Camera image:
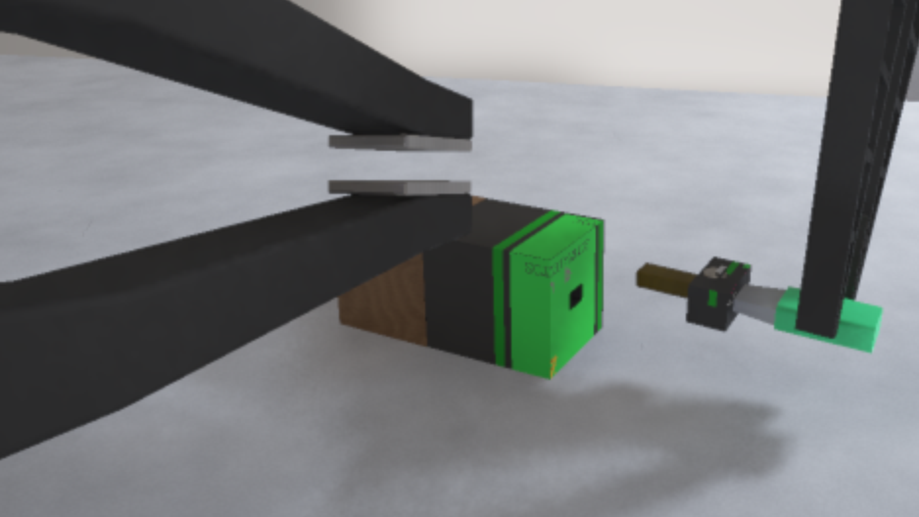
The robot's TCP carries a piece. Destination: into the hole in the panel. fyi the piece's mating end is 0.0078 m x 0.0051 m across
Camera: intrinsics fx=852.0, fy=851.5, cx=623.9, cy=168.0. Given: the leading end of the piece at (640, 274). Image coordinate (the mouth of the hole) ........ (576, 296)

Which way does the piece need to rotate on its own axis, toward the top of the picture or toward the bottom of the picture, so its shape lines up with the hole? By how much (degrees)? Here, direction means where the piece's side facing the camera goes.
Can't tell exactly from this view: somewhere between 13 degrees up and 22 degrees down. A closer look or another angle would help.
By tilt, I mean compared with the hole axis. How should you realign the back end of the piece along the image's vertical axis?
Tilt it up
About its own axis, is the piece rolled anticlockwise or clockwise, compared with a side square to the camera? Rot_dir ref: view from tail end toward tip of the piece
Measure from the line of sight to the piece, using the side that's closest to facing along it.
Anticlockwise
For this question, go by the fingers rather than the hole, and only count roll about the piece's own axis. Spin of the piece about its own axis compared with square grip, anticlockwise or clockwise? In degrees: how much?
Can't tell exactly from this view: probably between 1 degree anticlockwise and 36 degrees anticlockwise. I'd look again from closer, or from another side.
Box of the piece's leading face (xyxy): [635, 261, 646, 287]
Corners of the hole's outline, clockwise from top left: (569, 293), (582, 281), (582, 299), (569, 311)
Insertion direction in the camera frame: [-0.91, -0.14, 0.38]
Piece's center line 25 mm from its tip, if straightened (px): (722, 290)
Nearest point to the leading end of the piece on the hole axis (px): (632, 309)
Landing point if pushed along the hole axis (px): (584, 262)
